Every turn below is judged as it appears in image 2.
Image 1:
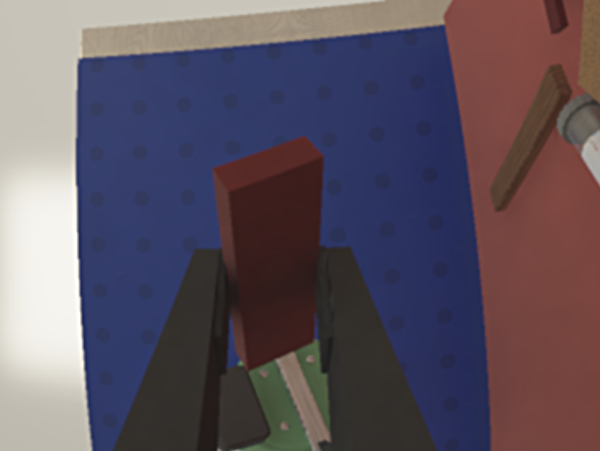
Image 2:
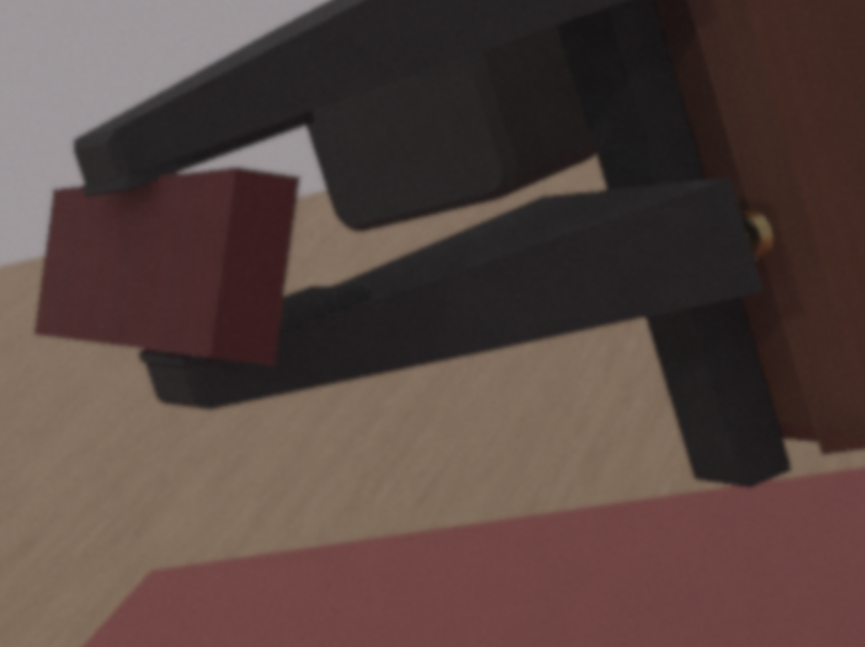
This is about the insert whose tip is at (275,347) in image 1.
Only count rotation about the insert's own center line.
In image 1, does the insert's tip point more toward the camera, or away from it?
Away
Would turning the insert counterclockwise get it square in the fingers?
Yes
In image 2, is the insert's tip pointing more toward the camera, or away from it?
Toward
